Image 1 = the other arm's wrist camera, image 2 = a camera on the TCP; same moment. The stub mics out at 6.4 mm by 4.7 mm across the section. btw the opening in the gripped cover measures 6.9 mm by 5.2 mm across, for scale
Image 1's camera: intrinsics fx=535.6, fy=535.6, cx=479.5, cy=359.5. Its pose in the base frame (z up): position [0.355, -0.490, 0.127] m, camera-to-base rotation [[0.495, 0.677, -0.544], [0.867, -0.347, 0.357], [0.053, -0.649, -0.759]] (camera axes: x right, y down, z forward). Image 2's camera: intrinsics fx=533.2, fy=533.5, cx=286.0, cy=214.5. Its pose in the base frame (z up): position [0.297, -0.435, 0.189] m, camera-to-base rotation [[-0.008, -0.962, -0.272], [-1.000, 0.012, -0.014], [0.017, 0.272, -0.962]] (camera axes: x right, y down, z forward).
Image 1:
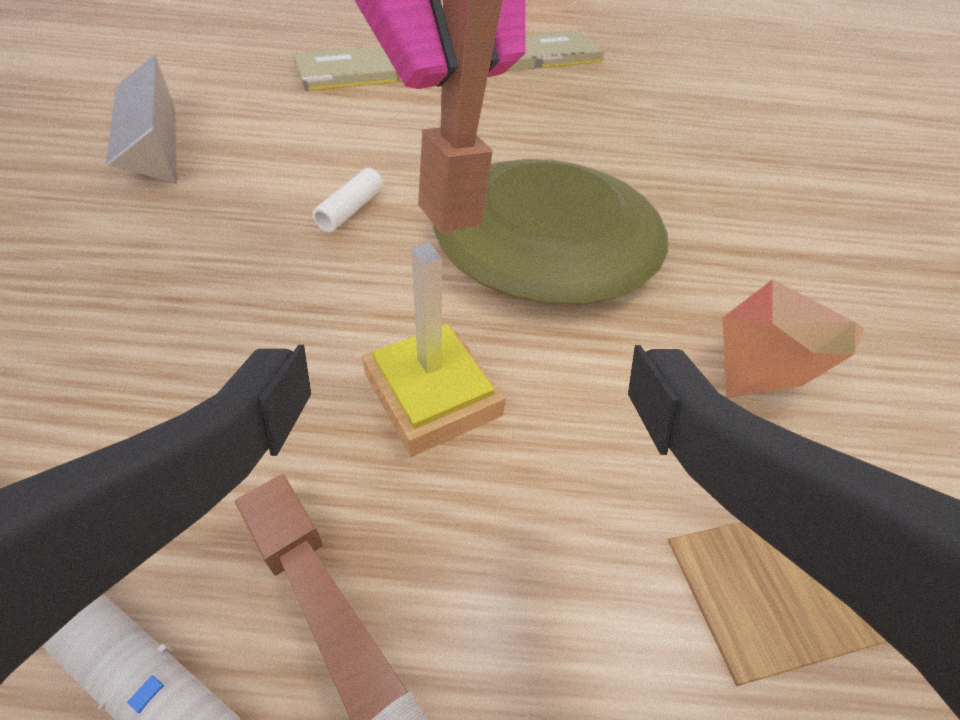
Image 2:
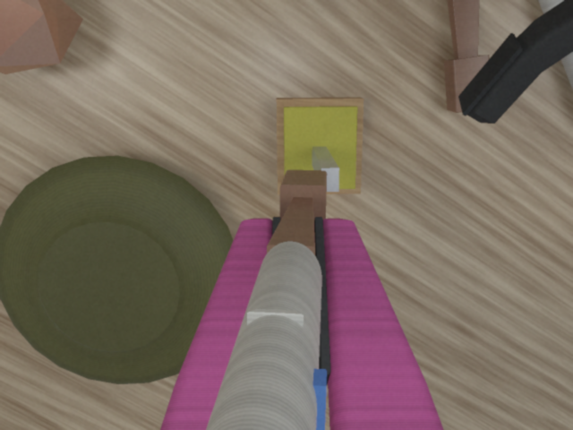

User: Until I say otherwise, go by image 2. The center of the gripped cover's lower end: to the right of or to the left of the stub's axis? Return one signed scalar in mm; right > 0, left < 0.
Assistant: -7

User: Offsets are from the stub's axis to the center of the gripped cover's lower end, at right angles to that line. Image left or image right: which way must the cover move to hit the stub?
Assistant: Image right

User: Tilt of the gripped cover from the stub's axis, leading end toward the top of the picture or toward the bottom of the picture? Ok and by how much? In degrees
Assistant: 0°

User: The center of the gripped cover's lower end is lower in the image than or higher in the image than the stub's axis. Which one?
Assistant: lower

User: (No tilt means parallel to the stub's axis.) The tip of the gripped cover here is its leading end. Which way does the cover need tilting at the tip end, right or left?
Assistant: Left

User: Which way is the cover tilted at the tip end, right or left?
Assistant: Right
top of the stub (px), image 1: (426, 253)
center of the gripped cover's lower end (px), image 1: (449, 215)
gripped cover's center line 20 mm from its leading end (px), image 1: (458, 125)
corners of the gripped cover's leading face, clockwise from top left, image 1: (416, 204), (457, 198), (482, 225), (440, 234)
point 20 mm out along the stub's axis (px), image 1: (424, 172)
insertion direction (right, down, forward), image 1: [-0.05, 0.65, 0.76]
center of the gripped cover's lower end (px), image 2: (306, 193)
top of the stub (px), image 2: (330, 180)
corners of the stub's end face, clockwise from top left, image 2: (321, 168), (339, 168), (338, 191), (321, 191)
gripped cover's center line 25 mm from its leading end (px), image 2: (300, 221)
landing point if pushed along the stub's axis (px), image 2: (304, 187)
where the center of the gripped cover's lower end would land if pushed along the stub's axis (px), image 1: (449, 240)

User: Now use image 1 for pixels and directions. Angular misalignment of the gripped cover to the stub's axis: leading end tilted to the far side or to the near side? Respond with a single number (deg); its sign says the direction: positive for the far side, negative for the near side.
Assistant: -3
